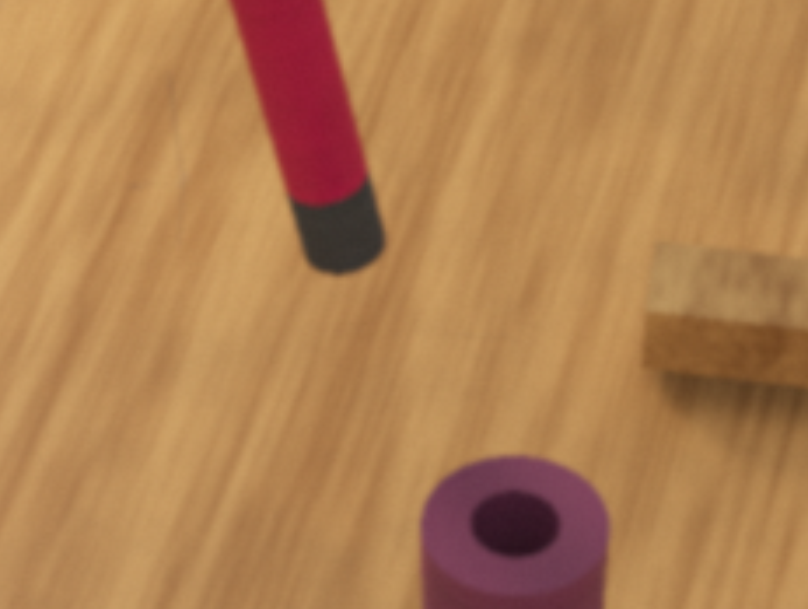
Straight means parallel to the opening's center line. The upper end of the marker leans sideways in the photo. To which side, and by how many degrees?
Left, 11°

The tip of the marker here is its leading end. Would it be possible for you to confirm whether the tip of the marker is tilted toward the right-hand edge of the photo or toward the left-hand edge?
It is tilted toward the right-hand edge.

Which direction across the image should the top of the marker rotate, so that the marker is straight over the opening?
Right

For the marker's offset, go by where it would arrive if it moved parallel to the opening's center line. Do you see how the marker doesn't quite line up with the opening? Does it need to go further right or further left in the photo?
It needs to go further right.

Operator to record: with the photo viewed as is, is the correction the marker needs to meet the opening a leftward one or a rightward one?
Rightward

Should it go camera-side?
Yes.

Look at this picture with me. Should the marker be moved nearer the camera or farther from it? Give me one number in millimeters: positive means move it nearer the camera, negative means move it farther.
+37.0 mm
